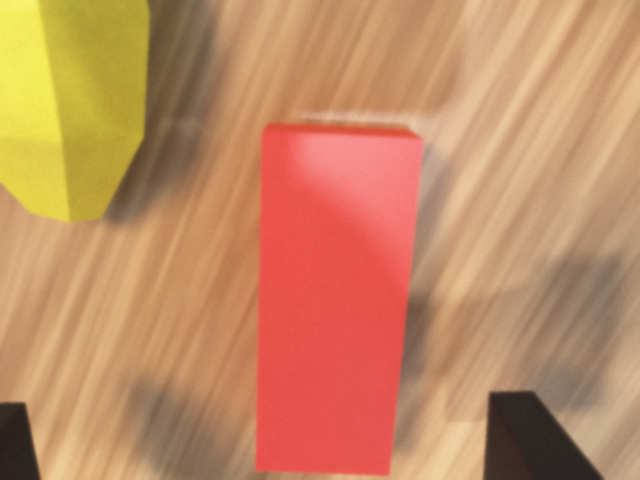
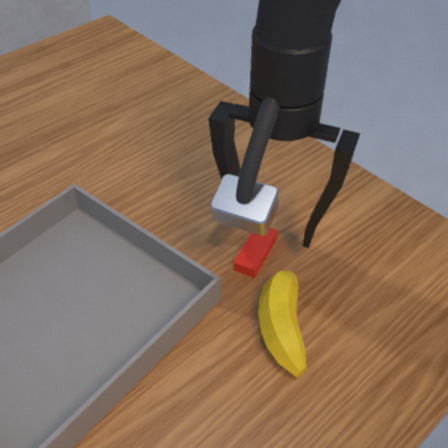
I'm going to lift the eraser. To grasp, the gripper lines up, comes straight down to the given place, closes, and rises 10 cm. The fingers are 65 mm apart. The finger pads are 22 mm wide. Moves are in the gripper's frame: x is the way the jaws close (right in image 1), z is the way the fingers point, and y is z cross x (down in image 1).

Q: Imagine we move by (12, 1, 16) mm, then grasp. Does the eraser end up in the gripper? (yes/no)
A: yes
